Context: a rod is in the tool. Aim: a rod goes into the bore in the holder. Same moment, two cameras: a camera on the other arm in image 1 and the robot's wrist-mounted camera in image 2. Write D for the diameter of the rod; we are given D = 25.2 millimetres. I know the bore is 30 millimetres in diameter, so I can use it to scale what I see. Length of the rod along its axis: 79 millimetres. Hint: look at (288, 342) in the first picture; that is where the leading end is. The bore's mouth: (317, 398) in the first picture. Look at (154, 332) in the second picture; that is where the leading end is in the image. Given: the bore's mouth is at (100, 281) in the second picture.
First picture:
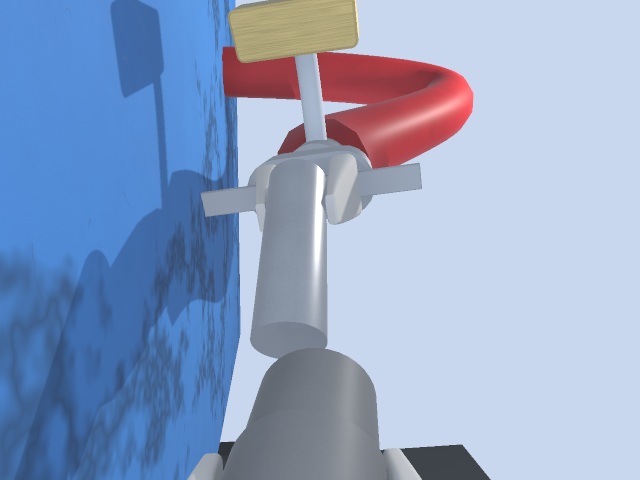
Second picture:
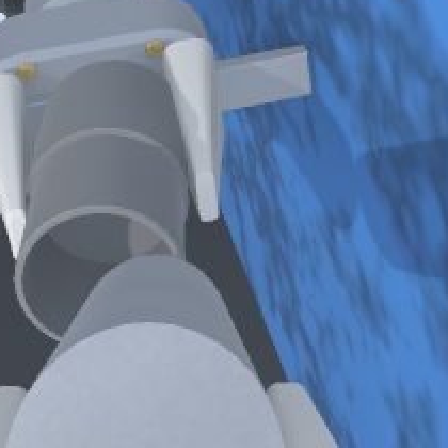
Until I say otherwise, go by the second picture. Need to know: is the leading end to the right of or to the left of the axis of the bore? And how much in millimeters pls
10.1 mm right
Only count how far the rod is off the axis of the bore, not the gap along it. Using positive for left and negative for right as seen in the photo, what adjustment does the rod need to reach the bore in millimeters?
+10.1 mm
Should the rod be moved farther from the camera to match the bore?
Yes
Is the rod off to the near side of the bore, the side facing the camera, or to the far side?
near
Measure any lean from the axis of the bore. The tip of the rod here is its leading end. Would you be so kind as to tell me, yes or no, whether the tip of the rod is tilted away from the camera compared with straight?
Yes
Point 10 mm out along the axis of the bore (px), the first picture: (320, 377)
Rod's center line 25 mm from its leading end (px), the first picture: (292, 280)
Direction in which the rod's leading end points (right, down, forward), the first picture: [0.00, 0.75, -0.66]
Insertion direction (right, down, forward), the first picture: [-0.08, 0.30, -0.95]
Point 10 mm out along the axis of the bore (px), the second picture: (97, 316)
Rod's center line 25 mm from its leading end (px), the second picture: (152, 360)
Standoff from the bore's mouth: 22.0 mm
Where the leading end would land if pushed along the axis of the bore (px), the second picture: (155, 252)
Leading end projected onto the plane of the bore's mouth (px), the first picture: (277, 382)
